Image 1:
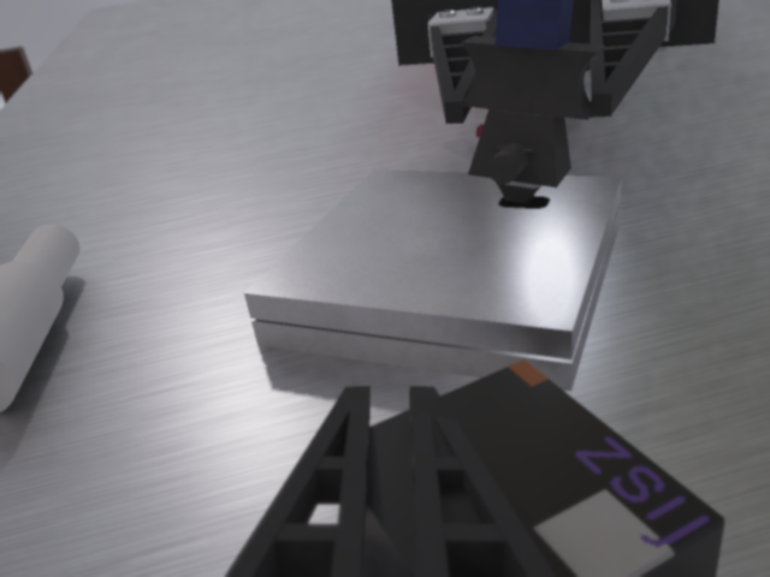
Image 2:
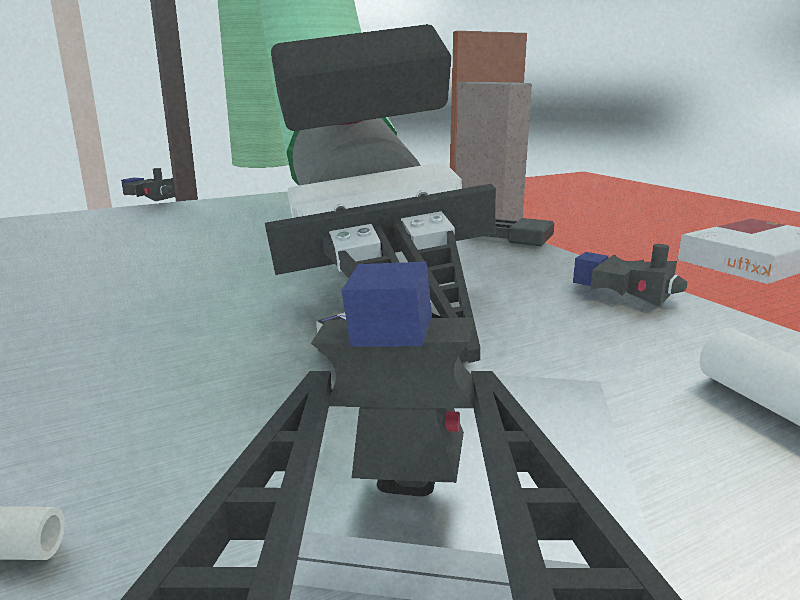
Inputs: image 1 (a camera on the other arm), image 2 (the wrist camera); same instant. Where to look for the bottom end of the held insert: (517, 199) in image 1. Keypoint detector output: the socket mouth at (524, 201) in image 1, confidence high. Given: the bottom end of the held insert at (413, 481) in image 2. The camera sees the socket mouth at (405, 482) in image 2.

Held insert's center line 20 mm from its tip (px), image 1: (526, 104)
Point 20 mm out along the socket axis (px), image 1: (521, 108)
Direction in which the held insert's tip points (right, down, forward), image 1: [0.00, 0.88, 0.47]
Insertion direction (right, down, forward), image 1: [0.12, 0.86, 0.50]
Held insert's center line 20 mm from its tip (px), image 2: (400, 390)
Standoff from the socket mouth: 0 mm
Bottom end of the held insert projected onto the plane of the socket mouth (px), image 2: (413, 483)
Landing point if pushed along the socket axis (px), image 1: (517, 201)
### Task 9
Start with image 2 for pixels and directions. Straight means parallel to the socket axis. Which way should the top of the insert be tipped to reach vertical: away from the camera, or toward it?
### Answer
away
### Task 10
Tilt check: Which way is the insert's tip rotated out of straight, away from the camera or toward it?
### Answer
The tip is rotated 4° away from the camera.
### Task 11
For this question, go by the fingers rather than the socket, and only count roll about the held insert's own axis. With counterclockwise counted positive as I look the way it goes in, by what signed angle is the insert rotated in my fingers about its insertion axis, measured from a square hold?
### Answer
-11°
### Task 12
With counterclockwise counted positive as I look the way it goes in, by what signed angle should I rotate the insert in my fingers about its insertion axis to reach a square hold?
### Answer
11°
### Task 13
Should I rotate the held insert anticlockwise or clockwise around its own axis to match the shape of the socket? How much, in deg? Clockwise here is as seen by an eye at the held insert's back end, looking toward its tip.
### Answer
2 degrees anticlockwise
